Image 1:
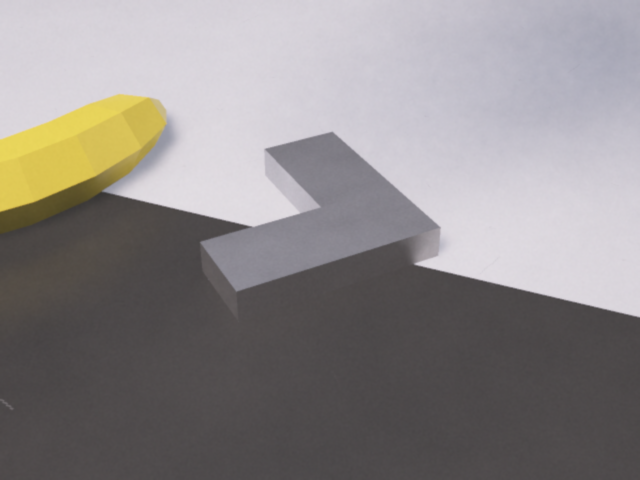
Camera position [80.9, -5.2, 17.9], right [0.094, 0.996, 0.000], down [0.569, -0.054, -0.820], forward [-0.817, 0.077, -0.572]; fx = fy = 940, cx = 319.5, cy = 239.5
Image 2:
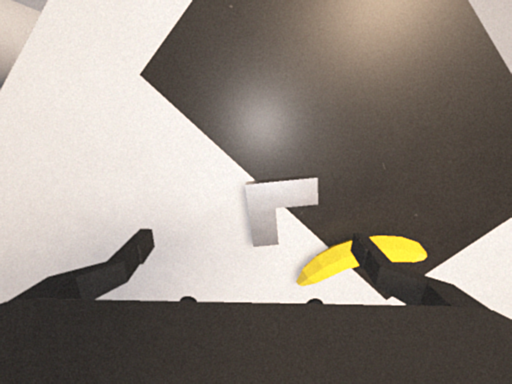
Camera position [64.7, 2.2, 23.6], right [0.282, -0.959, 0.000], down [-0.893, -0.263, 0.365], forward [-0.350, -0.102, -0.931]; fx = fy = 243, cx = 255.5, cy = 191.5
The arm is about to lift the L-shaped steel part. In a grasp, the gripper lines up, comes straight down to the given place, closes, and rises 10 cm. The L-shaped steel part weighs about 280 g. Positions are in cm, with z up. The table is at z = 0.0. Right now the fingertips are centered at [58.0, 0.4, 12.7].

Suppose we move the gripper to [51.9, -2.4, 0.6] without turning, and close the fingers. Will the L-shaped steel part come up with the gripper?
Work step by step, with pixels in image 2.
Open fingertips: [216, 229] and [310, 231]
Their height above the table: 0.6 cm
Way in: clear.
The fingers overlap it by 0.6 cm from their tips.
Width at the pads: 2.9 cm
Once gripped, the pads press on it about 5° from head-on.
Weight: about 280 g
Center of mass: [274, 205], 3.2 cm horizontally from the middle of where it's gripped
The pads can hold that.
Answer: Yes.

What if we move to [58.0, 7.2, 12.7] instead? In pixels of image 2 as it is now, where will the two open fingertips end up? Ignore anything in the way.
[15, 204] and [225, 208]

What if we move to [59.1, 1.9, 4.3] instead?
[177, 166] and [302, 169]

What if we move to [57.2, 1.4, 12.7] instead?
[132, 245] and [327, 249]

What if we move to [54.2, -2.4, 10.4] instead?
[201, 275] and [354, 278]

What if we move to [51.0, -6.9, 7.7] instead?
[253, 295] and [374, 297]

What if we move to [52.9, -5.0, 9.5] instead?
[235, 288] and [373, 290]

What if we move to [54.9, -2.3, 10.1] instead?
[202, 264] and [355, 266]

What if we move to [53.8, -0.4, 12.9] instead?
[156, 303] and [334, 306]
